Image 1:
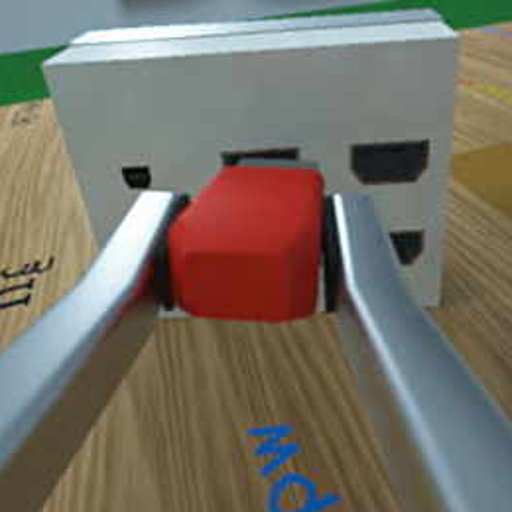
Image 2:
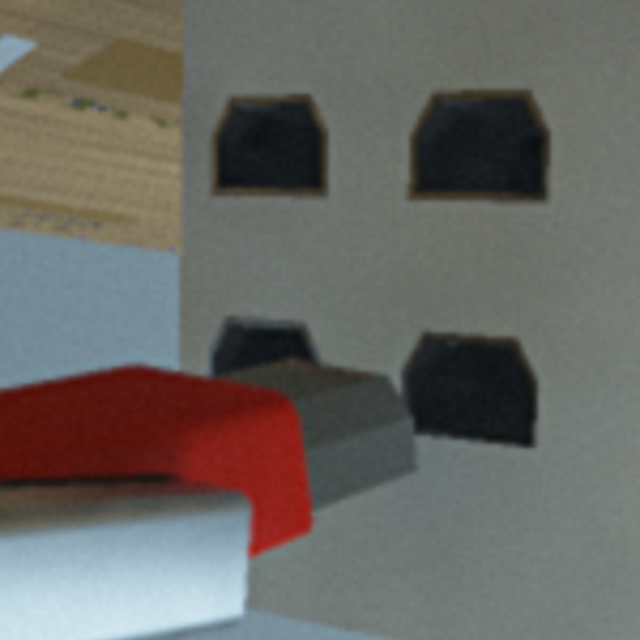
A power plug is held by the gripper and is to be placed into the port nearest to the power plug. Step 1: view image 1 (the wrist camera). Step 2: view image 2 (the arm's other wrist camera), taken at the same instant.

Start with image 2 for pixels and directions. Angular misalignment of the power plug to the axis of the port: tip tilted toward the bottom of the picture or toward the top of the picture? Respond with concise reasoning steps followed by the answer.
Tip at (346, 412)
20 mm back along its center line: (202, 454)
If it were straight, that would be at (190, 408)
The difference has a component of 45.7 px toward the bottom of the picture
At about 9.17 px/mm, that's 45.7 / 9.17 = 5.0 mm
Its tail end leans asin(5.0 / 20) = 14° that way, so its tip points toward the top of the picture
Final answer: Up
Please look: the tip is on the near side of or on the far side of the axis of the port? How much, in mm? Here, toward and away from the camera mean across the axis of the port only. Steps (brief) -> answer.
Image 2: tip at (346, 412), port at (467, 387)
Image 1: tip at (279, 180), port at (261, 170)
Let g be the gap along the axis, d the offset away from image 2's camera, and s the offset downward in image 2
s ≈ 3.9 mm
In image 2 it looks 14.1 mm out along the axis: 0.68 g + 0.73 d - 0.01 s = 14.1
In image 1 it looks 5.3 mm across the axis (right is positive): 0.96 d - 0.28 s = 5.3
Solving: g = 13.6 mm, d = 6.7 mm
Final answer: 6.7 mm to the far side
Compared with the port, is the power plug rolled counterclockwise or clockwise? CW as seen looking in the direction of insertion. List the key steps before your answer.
Across its tip, its midline runs from (341, 366) to (351, 456)
Matched to the port, that would run from (338, 366) to (354, 456)
So it's rolled about 4° clockwise
Final answer: Clockwise
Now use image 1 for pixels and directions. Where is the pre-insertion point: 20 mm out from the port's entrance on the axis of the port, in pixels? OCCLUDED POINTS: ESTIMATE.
(256, 207)
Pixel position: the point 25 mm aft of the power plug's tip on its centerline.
(267, 211)
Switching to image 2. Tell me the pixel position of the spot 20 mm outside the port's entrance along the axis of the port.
(343, 380)
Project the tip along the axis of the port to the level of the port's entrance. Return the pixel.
(429, 414)
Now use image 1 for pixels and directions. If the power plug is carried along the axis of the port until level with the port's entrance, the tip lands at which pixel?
(281, 157)
